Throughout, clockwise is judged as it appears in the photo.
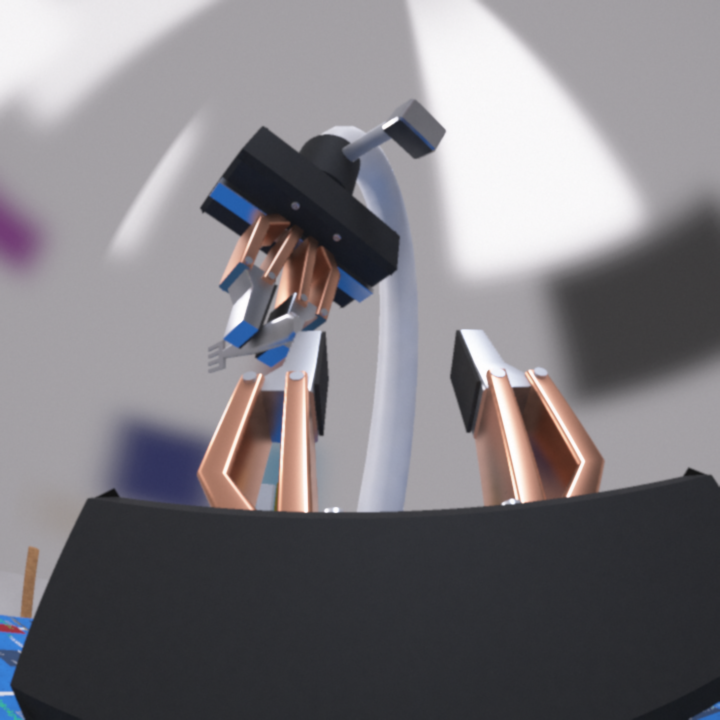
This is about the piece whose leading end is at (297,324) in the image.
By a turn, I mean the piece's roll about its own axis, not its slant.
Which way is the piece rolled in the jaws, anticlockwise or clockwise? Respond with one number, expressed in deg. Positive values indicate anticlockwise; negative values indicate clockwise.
+28
